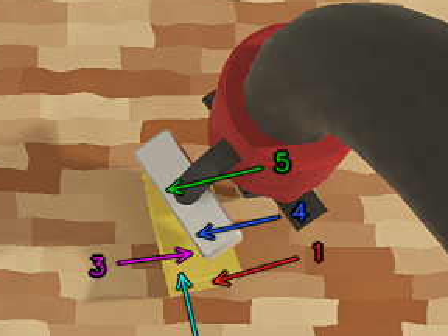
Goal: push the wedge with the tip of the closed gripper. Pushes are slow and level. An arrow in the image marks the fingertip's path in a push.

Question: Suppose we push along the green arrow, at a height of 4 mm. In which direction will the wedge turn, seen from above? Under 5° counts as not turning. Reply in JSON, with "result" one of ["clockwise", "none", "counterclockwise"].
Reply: {"result": "counterclockwise"}
